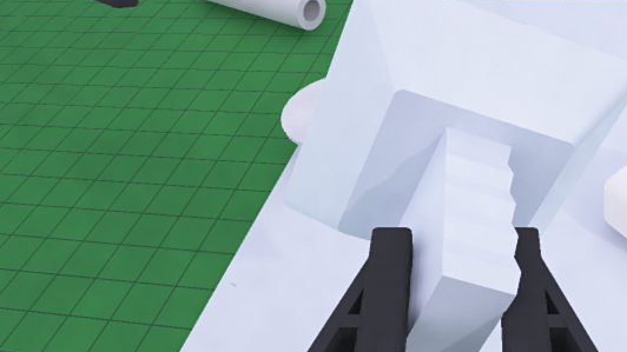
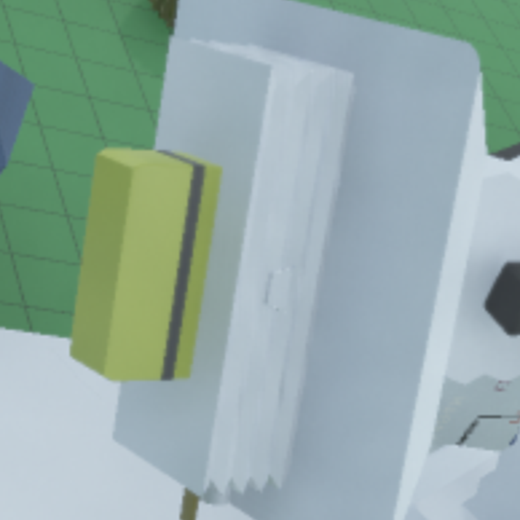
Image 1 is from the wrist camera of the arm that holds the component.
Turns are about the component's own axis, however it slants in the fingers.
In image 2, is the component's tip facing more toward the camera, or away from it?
toward
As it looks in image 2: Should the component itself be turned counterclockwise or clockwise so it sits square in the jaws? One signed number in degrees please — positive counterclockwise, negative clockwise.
-22
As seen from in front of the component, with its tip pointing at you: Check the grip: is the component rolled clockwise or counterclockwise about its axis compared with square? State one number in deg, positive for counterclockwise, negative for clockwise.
22
